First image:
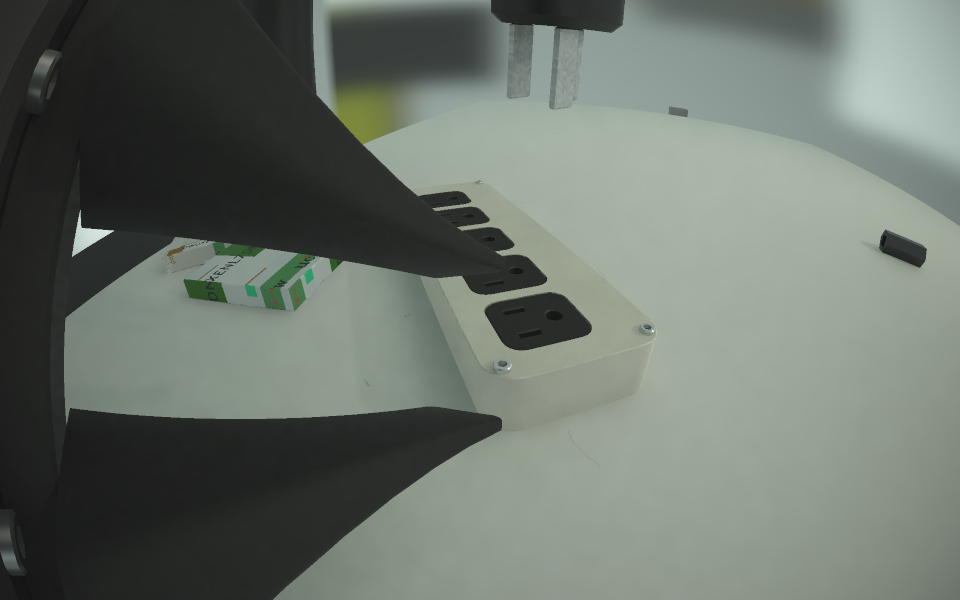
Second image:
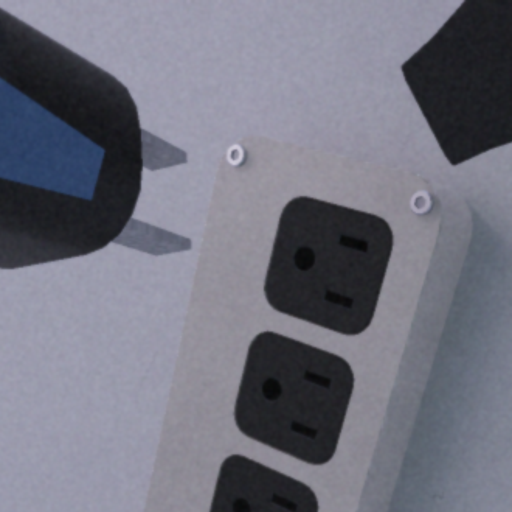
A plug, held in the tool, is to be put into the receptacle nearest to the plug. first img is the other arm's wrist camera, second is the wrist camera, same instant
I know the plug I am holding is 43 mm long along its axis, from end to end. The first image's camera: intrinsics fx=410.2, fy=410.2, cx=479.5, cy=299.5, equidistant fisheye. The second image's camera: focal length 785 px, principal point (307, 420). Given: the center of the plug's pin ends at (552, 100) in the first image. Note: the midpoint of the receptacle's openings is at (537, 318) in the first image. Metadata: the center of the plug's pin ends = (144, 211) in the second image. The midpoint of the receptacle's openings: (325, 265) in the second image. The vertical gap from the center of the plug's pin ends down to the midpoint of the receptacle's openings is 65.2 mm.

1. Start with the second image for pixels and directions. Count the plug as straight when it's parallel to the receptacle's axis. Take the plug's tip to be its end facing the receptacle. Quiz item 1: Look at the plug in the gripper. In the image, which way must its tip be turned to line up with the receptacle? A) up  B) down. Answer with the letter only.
A
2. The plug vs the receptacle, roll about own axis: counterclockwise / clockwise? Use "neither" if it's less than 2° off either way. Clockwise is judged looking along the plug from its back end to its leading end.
Counterclockwise
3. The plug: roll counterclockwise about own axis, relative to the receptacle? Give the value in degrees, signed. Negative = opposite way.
24
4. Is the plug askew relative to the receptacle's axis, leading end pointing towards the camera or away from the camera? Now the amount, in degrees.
Away, 1°
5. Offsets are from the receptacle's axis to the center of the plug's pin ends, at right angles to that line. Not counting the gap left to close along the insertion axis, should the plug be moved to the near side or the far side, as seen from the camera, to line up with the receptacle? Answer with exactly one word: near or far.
far
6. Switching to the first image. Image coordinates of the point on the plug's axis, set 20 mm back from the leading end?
(559, 18)
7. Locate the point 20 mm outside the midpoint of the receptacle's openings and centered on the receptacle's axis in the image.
(541, 260)
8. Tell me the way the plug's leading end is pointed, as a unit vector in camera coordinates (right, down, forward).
[-0.02, 0.77, 0.63]
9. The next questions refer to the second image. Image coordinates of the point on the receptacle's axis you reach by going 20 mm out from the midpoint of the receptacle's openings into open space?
(280, 260)
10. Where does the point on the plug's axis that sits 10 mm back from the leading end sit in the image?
(100, 194)
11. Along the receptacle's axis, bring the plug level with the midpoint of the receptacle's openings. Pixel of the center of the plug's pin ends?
(337, 242)
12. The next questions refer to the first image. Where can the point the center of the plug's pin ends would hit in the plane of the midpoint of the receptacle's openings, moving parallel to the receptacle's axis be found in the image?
(540, 329)
